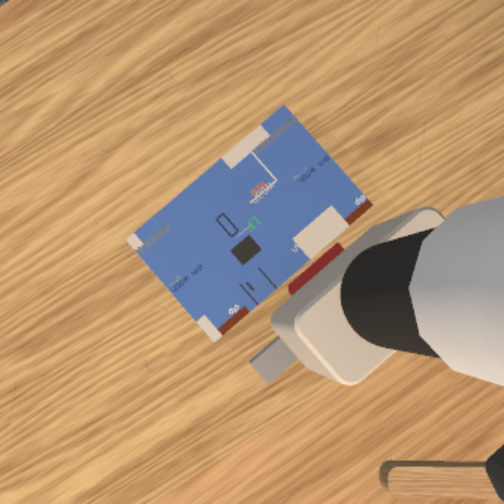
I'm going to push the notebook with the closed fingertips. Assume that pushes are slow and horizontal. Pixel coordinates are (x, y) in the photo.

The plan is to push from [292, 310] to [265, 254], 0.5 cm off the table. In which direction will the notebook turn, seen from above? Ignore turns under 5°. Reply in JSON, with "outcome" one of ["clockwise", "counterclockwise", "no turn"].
{"outcome": "no turn"}
